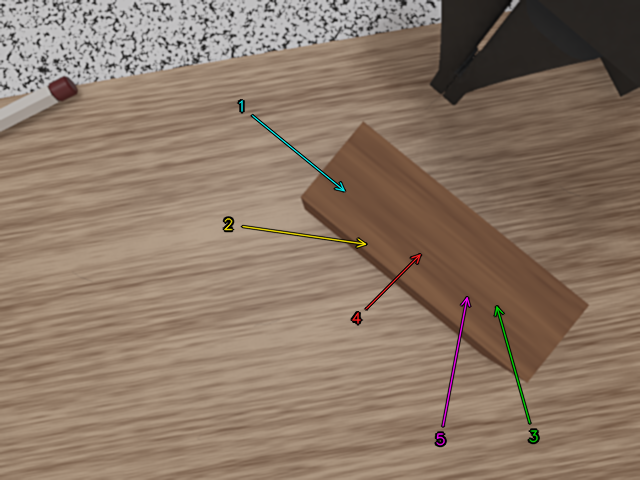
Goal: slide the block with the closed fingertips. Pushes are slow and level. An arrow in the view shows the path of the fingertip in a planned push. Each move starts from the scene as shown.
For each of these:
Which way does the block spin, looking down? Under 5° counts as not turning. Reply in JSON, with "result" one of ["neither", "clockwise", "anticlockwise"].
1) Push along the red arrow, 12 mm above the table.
{"result": "neither"}
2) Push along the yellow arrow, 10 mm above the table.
{"result": "clockwise"}
